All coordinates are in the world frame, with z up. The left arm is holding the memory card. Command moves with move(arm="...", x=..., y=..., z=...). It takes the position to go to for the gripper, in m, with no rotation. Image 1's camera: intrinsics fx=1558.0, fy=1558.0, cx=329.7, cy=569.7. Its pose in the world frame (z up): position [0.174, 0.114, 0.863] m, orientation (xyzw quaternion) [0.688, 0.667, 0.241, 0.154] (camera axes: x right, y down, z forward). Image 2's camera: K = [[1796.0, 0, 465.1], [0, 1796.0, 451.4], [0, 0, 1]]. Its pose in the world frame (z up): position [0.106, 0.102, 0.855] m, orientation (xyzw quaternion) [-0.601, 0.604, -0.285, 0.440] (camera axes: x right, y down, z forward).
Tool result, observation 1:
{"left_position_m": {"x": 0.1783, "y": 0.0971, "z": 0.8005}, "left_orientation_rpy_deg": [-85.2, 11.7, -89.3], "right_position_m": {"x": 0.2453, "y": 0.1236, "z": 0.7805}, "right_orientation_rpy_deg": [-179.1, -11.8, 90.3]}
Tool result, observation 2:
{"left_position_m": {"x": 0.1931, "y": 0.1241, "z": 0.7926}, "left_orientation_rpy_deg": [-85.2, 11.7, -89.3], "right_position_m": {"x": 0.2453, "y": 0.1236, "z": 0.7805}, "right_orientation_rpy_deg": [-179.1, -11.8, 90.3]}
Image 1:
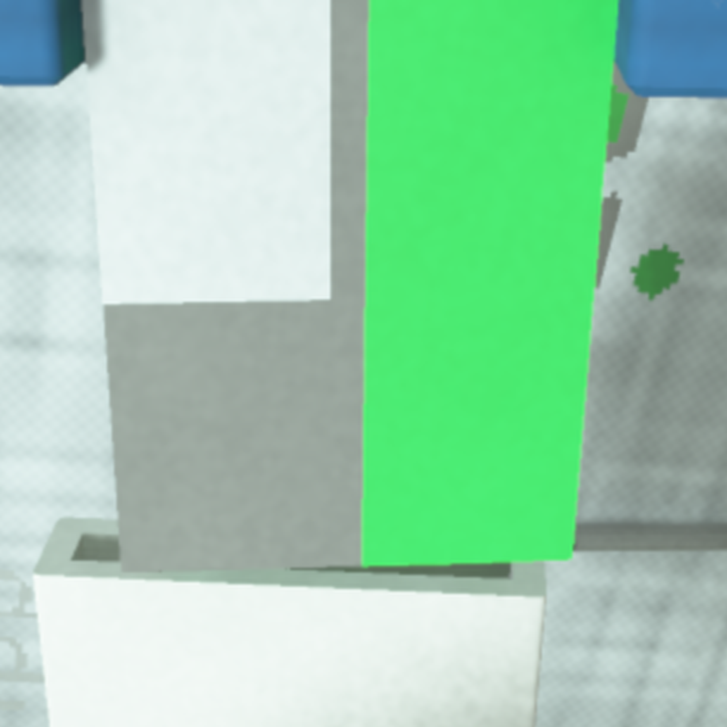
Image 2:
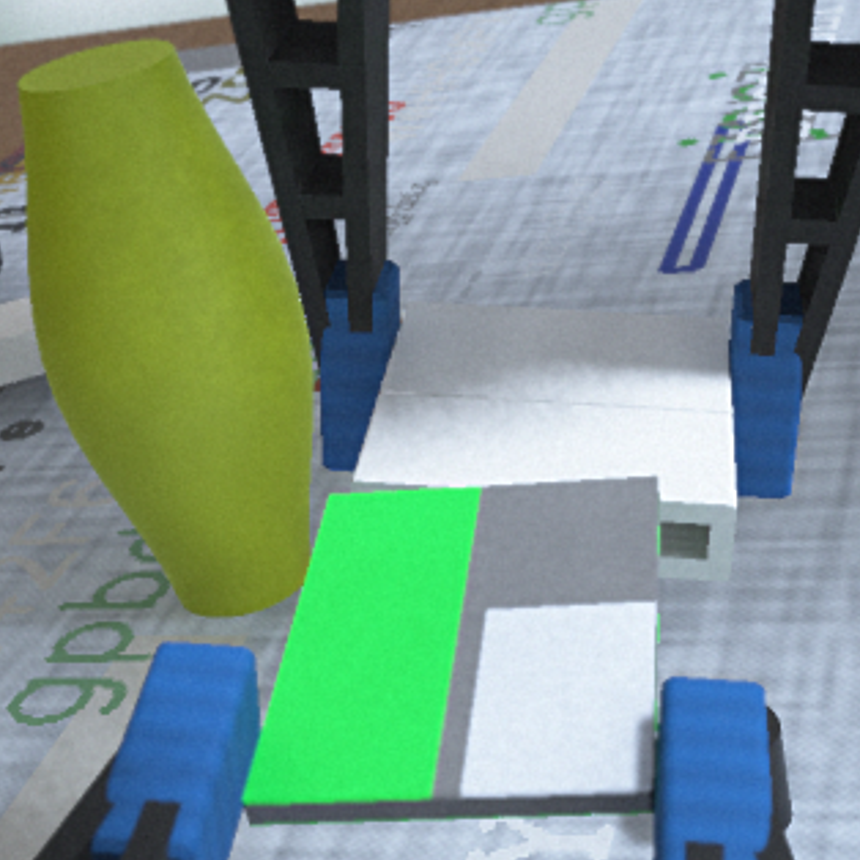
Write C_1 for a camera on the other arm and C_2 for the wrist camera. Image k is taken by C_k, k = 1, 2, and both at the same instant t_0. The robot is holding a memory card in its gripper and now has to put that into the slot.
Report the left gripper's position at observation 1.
{"x": 0.1783, "y": 0.0971, "z": 0.8005}
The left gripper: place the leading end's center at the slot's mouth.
move(arm="left", x=0.1958, y=0.1217, z=0.7876)
